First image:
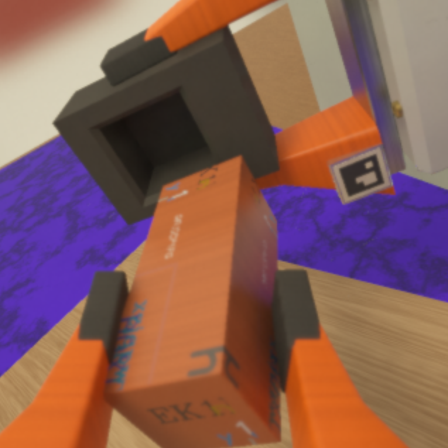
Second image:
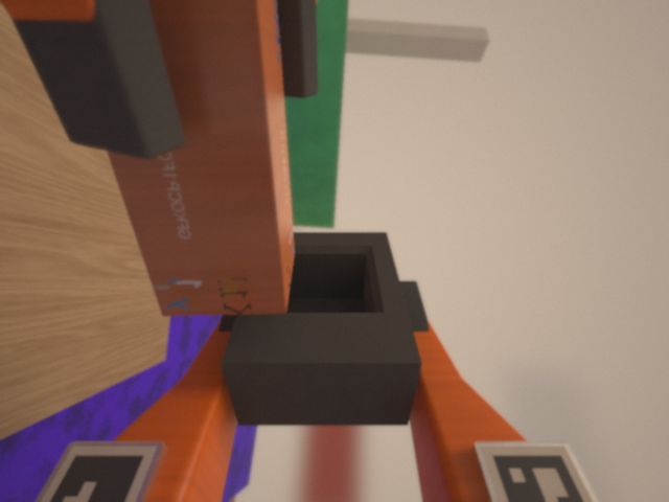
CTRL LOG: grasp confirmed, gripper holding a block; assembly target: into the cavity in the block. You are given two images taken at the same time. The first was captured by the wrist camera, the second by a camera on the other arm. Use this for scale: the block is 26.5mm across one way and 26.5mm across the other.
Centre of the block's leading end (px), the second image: (238, 280)
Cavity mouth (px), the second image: (322, 274)
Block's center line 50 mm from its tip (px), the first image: (202, 337)

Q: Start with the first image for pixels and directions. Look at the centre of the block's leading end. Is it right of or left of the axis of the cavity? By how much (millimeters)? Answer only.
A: Right, 21.0 mm

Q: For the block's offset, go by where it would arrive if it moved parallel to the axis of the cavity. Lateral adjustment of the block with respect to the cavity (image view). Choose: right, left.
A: Left
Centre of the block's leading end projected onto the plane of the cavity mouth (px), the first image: (221, 191)

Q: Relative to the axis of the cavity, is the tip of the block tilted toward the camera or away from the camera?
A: Toward
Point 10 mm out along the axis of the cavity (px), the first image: (155, 169)

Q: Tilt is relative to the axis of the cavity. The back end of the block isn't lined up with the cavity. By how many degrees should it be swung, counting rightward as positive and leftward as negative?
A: +3°

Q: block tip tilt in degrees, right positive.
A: 3

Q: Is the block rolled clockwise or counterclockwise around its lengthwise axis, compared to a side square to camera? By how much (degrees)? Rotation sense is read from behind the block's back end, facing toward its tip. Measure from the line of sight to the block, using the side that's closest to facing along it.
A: Counterclockwise, 33°
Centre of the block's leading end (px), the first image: (221, 203)
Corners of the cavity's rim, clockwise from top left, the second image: (281, 248), (366, 248), (375, 307), (266, 307)

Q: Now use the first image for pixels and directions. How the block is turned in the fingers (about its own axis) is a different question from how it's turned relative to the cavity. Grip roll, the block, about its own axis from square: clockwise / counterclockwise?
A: Counterclockwise
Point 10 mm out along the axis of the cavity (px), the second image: (322, 245)
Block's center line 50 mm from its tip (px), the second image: (197, 46)

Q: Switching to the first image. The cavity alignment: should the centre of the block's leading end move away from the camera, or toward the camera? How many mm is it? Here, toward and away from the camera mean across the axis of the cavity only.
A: Toward, 10.8 mm

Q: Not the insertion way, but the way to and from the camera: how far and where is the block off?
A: 10.8 mm too far from the camera
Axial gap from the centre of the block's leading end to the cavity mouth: 6.5 mm
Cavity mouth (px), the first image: (160, 152)
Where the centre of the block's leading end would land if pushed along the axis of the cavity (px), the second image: (242, 300)
